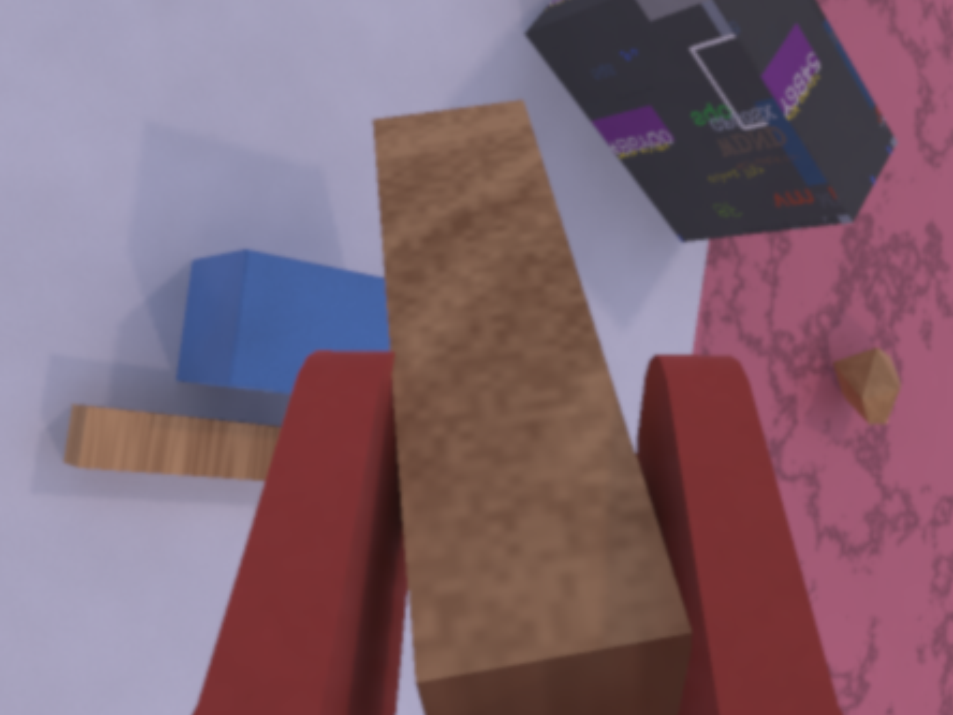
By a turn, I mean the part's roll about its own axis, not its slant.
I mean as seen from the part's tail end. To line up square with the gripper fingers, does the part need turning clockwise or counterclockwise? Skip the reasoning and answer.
clockwise
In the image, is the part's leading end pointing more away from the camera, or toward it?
away
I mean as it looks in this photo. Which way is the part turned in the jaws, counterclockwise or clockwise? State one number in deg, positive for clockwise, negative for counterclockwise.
-5
